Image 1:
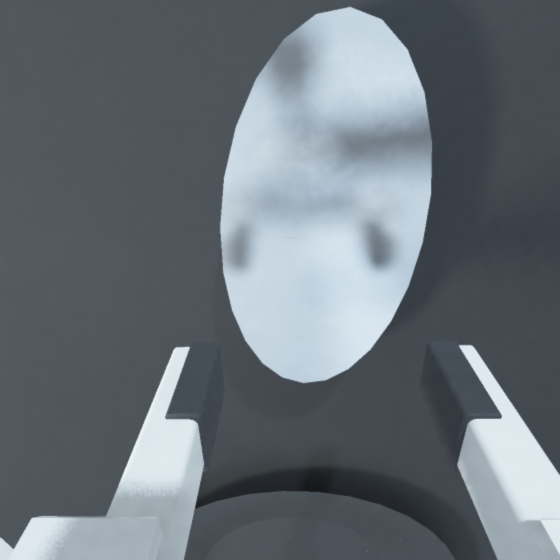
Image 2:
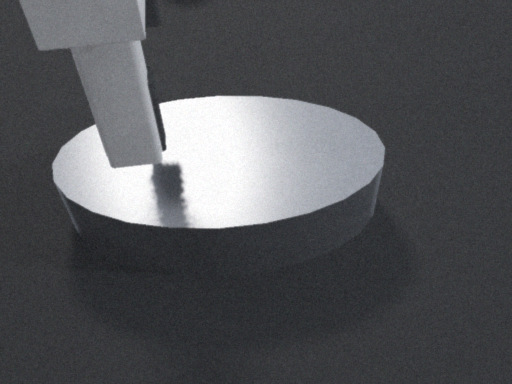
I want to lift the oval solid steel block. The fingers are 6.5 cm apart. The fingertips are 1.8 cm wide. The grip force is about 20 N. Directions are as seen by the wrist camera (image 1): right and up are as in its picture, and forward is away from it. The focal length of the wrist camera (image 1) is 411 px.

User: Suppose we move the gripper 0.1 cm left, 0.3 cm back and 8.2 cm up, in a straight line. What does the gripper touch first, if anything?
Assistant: Nothing

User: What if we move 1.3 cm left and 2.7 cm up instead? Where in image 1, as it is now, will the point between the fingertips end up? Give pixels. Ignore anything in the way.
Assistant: (280, 285)

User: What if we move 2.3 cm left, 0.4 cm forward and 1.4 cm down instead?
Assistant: (253, 408)

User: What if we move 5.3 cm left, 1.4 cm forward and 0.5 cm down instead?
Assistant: (171, 372)

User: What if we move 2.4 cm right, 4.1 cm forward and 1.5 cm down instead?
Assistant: (369, 381)

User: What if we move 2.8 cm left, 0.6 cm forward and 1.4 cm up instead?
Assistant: (236, 322)

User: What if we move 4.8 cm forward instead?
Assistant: (310, 344)

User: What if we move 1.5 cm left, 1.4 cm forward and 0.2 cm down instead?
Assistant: (277, 365)

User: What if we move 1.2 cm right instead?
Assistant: (358, 367)
